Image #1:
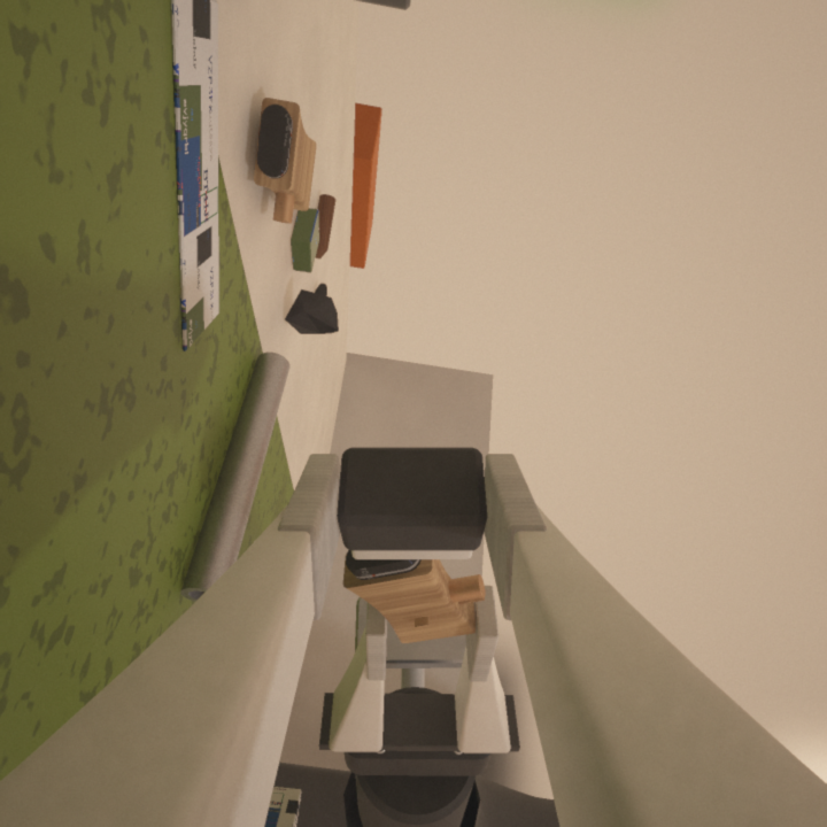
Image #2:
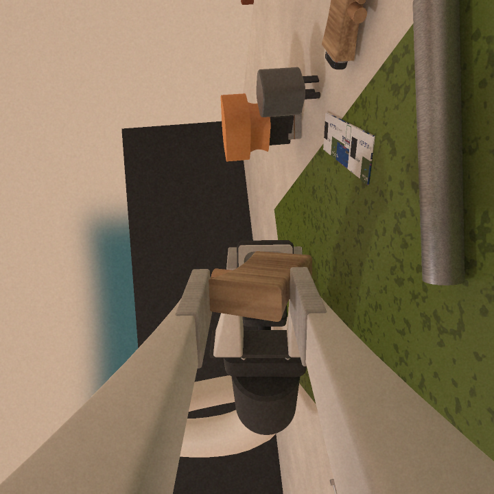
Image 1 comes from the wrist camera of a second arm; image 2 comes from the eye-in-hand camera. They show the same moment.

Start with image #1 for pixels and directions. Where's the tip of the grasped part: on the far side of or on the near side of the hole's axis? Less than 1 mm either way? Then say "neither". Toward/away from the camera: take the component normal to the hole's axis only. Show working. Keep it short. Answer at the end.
Tip at (378, 551), hole at (412, 527)
Gap along the axis ≈ 22.4 mm
Pushed straight in, it lands at (374, 519)
Its miss has a component of 10.7 px to the far side
Scale that way ≈ 3.61 px/mm
Offset = 10.7 / 3.61 = 3.0 mm
Final answer: far side

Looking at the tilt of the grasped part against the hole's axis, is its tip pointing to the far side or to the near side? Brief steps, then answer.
Tip at (378, 551)
50 mm back along its center line: (435, 618)
If it were straight, that would be at (385, 603)
The difference has a component of 21.4 px to the near side
At about 2.88 px/mm, that's 21.4 / 2.88 = 7.4 mm
Its back end leans asin(7.4 / 50) = 9° that way, so its tip points to the far side
Final answer: far side

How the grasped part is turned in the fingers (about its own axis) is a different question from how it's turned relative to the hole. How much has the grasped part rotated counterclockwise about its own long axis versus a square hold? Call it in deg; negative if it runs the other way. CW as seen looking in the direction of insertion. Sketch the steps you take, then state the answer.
Across its tip, its midline runs from (346, 557) to (412, 545)
Square in the fingers, that would run from (346, 557) to (412, 545)
So it's rolled about 0°
Final answer: 0

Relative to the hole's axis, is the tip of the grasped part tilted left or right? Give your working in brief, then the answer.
Tip at (378, 551)
50 mm back along its center line: (435, 618)
If it were straight, that would be at (385, 603)
The difference has a component of 48.9 px right
At about 2.82 px/mm, that's 48.9 / 2.82 = 17.3 mm
Its back end leans asin(17.3 / 50) = 20° that way, so its tip points left
Final answer: left

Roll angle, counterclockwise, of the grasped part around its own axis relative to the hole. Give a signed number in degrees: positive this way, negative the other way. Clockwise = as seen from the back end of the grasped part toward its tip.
-1
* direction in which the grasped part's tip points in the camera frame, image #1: [-0.36, -0.64, -0.68]
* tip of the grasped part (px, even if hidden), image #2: (286, 262)
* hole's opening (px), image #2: (265, 261)
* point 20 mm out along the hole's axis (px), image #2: (266, 266)
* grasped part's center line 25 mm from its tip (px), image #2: (268, 277)
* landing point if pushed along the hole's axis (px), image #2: (283, 257)

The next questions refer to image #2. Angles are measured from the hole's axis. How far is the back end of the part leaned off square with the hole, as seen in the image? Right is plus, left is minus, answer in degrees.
-21°

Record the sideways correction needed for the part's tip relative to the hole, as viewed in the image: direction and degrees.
Left, 21°
